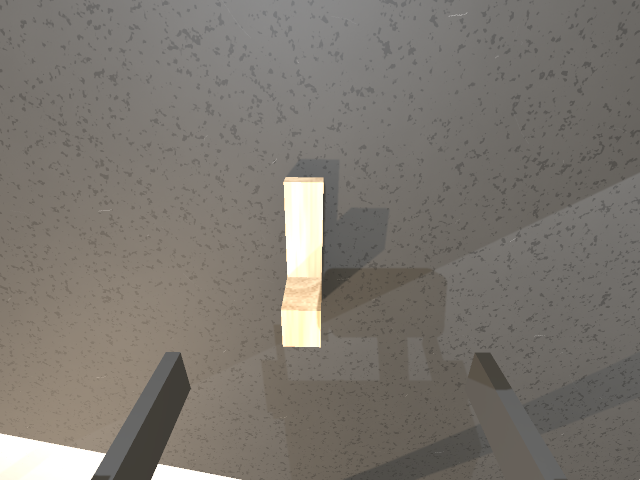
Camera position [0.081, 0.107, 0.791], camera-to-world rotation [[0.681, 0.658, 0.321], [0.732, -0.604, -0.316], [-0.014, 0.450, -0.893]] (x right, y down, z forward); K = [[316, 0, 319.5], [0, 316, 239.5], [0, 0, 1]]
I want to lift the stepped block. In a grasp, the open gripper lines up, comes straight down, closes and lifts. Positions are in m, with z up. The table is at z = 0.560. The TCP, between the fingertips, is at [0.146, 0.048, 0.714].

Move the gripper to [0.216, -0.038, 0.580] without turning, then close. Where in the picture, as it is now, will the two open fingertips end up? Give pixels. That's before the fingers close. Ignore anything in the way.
[252, 332] and [361, 332]

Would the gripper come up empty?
Yes.

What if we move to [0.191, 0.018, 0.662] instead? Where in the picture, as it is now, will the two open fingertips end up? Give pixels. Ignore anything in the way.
[256, 360] and [426, 360]

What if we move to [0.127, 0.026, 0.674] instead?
[158, 297] and [366, 297]
